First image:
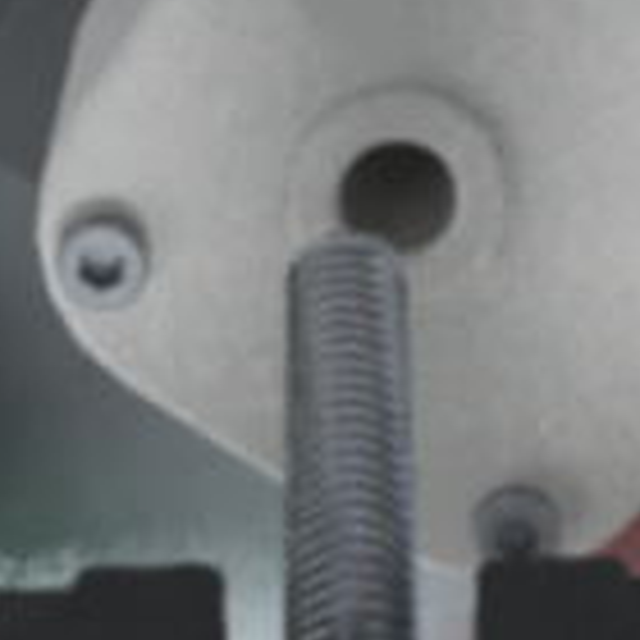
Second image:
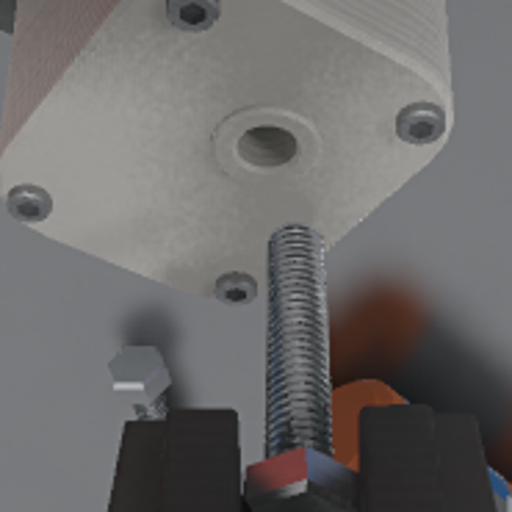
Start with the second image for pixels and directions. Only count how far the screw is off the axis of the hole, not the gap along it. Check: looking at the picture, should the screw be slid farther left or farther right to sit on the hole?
Farther left
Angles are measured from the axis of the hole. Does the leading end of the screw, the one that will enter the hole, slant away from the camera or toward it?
away
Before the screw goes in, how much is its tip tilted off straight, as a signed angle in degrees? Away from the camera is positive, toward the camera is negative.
+17°
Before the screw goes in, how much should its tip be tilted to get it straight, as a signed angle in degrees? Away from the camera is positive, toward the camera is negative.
-17°
